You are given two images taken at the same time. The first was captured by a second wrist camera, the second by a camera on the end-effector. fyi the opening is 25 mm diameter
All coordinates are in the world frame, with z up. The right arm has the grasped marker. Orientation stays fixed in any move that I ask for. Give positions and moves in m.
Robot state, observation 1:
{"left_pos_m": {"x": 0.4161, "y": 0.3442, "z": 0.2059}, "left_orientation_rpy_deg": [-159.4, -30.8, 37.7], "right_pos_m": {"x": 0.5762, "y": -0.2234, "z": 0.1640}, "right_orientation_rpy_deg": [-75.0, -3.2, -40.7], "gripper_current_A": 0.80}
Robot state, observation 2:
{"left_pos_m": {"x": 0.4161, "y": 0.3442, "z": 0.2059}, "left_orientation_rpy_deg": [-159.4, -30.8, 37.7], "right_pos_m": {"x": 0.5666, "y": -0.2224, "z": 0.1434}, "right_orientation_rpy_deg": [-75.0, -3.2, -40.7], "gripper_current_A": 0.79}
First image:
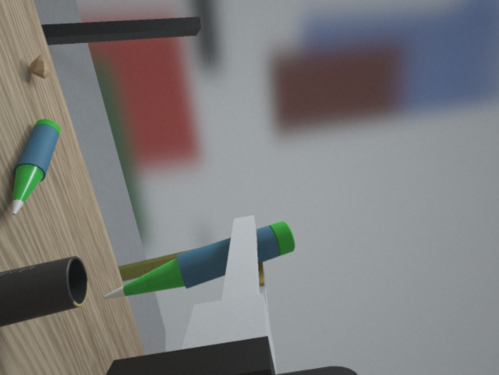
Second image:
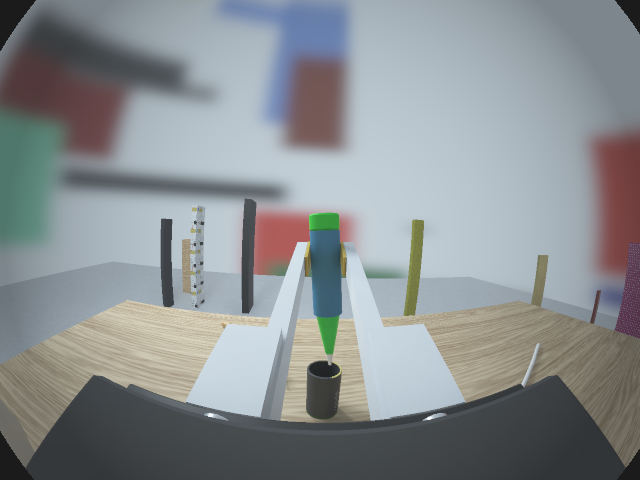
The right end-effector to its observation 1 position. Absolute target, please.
{"x": 0.5762, "y": -0.2234, "z": 0.1640}
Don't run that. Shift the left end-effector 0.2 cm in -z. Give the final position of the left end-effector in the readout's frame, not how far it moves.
{"x": 0.4161, "y": 0.3442, "z": 0.2039}
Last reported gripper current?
0.79 A
